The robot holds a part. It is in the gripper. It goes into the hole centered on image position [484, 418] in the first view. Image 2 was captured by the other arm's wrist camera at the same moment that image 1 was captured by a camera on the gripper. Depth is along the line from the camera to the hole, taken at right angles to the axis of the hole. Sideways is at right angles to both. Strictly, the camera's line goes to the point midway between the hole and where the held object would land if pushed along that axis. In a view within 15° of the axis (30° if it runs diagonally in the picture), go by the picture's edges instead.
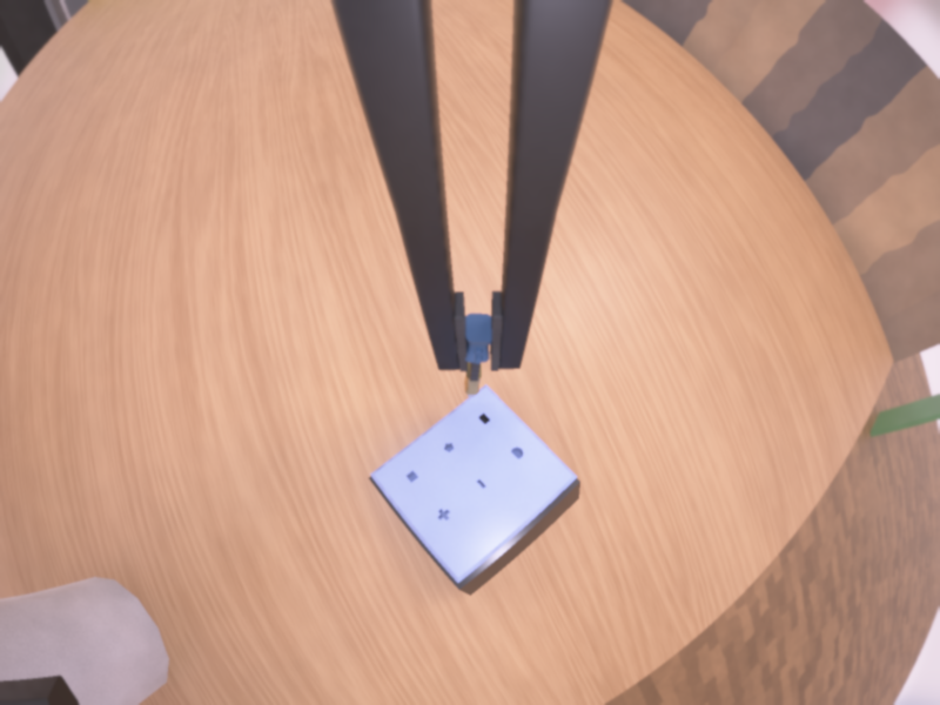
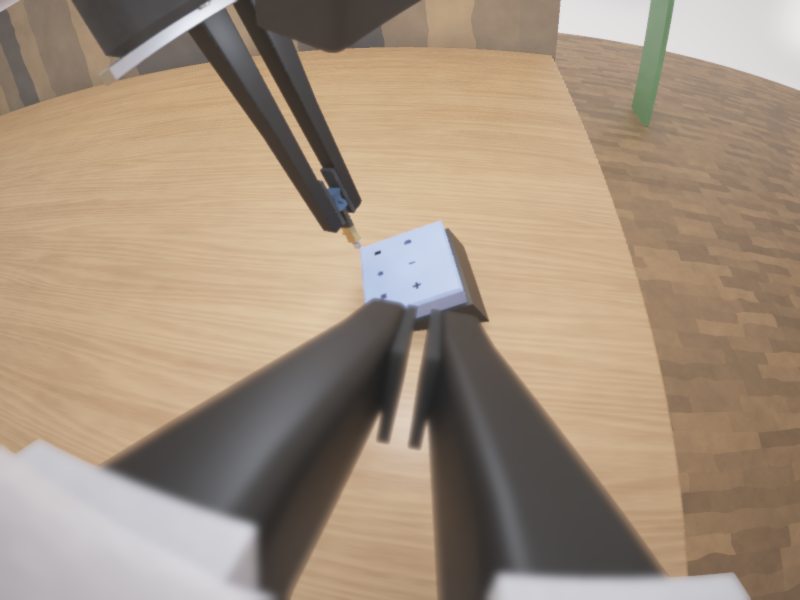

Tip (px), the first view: (470, 392)
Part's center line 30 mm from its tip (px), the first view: (477, 342)
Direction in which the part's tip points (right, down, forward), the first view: [-0.08, 0.57, 0.82]
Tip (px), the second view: (358, 247)
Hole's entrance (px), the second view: (377, 252)
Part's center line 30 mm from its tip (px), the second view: (335, 202)
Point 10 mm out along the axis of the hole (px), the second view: (371, 240)
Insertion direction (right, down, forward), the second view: [0.33, 0.62, 0.71]
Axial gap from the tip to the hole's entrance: 7.6 mm
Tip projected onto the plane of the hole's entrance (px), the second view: (363, 256)
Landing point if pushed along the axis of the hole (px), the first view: (471, 401)

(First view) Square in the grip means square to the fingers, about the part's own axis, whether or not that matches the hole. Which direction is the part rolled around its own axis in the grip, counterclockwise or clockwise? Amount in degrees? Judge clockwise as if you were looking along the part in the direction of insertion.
Can't tell exactly from this view: probably between 22 degrees clockwise and 8 degrees counterclockwise. I'd look again from closer, or from another side.

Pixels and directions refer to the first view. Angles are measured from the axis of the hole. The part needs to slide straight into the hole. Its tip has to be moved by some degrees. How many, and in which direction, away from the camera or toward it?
5 degrees, away from the camera.

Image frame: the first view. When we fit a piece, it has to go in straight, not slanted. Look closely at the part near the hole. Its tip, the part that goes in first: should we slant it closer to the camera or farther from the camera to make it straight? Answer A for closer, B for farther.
B

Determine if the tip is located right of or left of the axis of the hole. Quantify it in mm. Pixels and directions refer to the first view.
Left, 4.6 mm

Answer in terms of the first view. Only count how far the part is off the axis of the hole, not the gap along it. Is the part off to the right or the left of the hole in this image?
The left

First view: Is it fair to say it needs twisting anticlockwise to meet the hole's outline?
Yes

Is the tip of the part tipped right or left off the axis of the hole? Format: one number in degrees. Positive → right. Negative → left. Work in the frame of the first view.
-5

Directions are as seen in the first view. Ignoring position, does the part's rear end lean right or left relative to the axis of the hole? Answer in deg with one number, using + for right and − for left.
5

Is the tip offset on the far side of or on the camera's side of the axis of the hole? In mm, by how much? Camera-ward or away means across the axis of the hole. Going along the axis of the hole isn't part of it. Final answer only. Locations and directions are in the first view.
Far side, 7.3 mm

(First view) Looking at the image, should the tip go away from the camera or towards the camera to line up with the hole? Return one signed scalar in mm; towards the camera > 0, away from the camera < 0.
7.3

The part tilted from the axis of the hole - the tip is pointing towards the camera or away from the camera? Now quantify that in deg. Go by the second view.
Towards, 7 degrees

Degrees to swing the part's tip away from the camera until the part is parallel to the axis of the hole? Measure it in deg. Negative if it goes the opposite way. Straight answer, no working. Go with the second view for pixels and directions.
7
